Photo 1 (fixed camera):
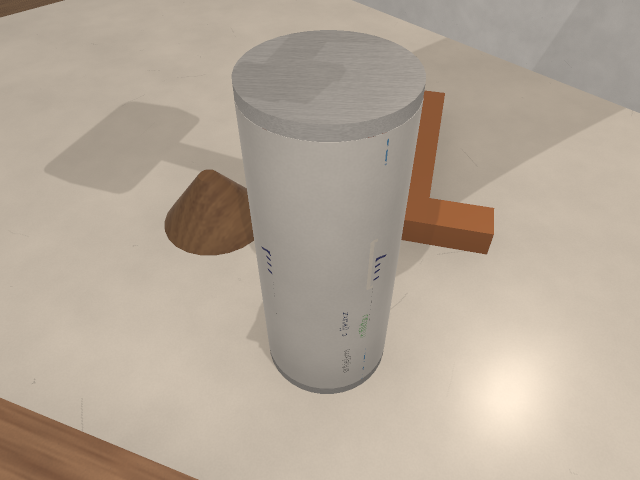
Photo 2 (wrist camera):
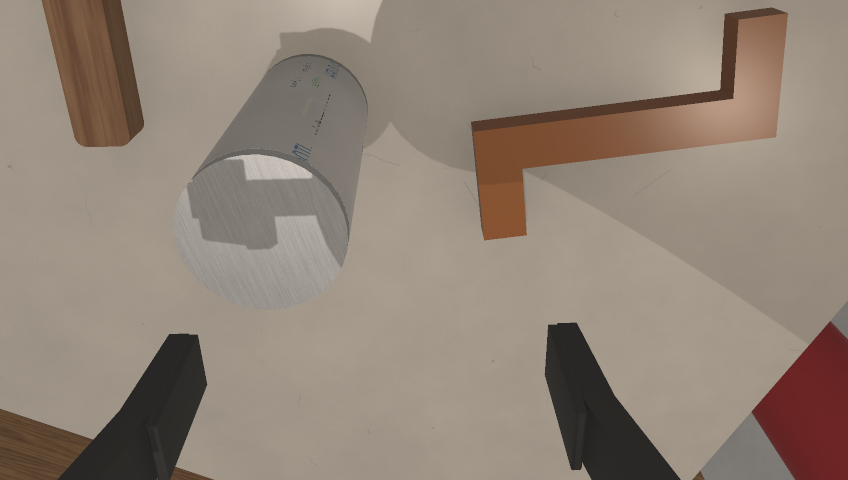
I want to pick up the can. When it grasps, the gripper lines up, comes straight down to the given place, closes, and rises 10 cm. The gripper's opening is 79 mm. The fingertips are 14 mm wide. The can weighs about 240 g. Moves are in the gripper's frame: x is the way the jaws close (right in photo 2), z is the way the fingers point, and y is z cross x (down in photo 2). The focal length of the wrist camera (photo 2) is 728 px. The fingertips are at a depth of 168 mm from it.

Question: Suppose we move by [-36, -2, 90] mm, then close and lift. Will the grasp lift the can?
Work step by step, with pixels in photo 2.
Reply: Open fingertips: [160, 198] and [393, 192]
Their height above the table: 107 mm
Way in: clear.
The fingers overlap it by 27 mm from their tips.
Width at the pads: 52 mm
Once gripped, the pads press on it head-on.
Weight: about 240 g
Center of mass: [292, 160], 2 mm horizontally from the middle of where it's gripped
The pads can hold that.
Answer: Yes.

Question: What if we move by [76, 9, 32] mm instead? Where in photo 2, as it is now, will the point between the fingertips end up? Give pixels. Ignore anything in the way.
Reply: [653, 306]

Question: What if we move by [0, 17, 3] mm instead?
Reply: [378, 402]

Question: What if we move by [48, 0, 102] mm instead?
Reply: [520, 182]
